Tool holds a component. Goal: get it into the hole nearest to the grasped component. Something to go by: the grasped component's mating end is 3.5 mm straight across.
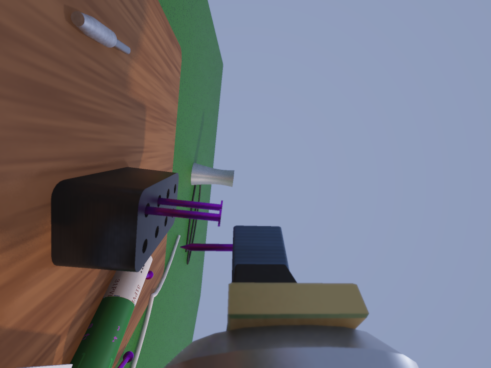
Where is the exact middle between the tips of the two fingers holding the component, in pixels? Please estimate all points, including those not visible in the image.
(255, 242)

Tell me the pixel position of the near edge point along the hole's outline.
(142, 245)

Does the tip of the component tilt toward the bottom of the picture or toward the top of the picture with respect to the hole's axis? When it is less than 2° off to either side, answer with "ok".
Down

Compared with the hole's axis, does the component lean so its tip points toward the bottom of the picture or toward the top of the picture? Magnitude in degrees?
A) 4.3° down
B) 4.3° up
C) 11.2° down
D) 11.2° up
A

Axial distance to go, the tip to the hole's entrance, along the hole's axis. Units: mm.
14.3 mm

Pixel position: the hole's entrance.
(145, 246)

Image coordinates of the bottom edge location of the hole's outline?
(143, 253)

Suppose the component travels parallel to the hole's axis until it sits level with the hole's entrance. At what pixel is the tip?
(148, 244)

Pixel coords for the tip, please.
(180, 247)

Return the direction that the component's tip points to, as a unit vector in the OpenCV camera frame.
[-1.00, -0.03, -0.06]

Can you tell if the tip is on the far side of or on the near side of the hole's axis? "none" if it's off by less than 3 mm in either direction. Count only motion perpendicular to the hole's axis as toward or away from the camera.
Far side

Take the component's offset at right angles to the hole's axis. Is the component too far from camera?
Yes

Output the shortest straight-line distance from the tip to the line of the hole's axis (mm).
4.4 mm
